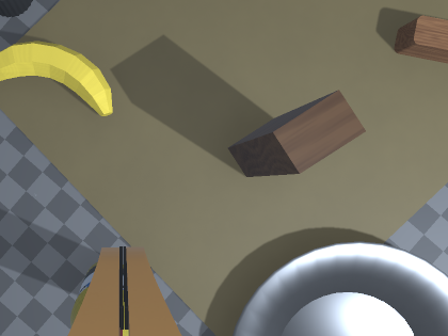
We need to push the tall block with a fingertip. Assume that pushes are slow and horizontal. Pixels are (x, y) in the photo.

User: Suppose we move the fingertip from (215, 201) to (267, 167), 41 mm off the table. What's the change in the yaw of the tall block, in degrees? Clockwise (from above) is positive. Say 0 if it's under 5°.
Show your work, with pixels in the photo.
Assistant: In the photo, it goes mostly right.
The center of mass is at (284, 141). Projected to the push's height, it's at (280, 142).
The push's line passes below the center of mass.
Pushing right, below the center of mass, turns it counterclockwise.
Answer: -13
